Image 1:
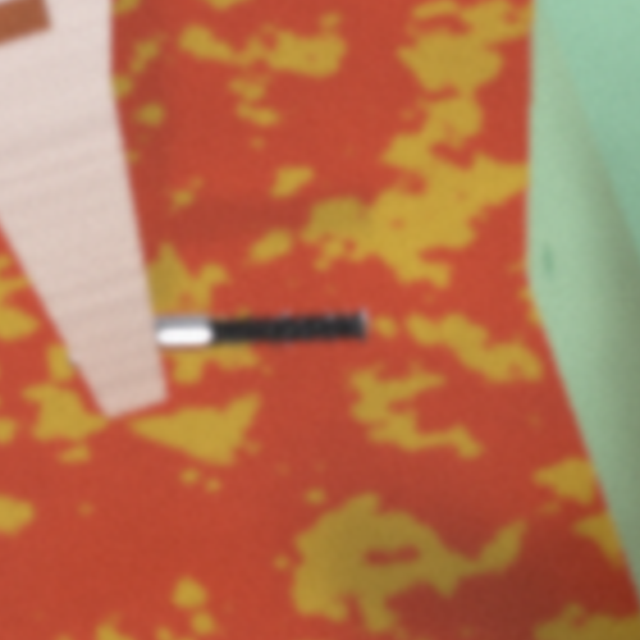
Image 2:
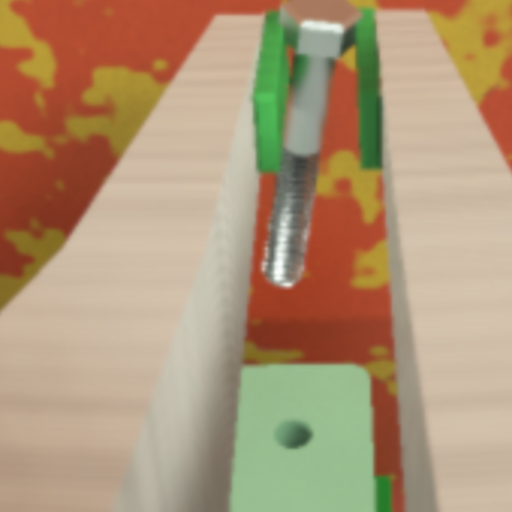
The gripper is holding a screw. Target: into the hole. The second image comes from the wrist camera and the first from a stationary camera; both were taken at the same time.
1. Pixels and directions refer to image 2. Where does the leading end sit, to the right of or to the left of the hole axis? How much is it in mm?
0 mm

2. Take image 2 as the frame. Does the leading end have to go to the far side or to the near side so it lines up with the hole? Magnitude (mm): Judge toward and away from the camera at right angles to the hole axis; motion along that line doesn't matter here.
5 mm to the near side
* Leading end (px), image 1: (366, 325)
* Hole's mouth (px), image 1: (548, 262)
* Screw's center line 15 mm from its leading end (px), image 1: (225, 331)
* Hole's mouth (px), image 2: (293, 433)
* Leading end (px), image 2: (282, 273)
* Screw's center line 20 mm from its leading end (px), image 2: (305, 115)
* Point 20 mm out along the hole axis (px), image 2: (281, 306)
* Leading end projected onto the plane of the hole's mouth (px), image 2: (293, 400)
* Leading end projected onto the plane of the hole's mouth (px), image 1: (547, 295)
